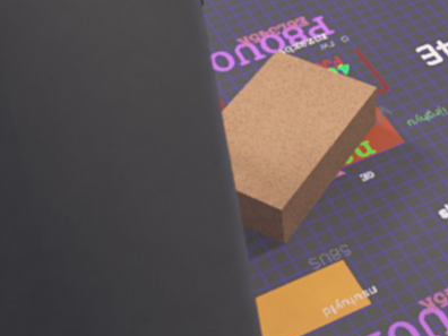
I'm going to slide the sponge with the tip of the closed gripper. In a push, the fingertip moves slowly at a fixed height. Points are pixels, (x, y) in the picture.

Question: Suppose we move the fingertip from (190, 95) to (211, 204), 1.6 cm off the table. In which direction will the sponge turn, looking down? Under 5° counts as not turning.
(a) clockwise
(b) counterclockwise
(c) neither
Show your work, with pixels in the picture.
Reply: In the picture, it goes mostly down.
The center of mass is at (281, 142).
The push's line passes left of the center of mass.
Pushing down, left of the center of mass, turns it counterclockwise.
Answer: b
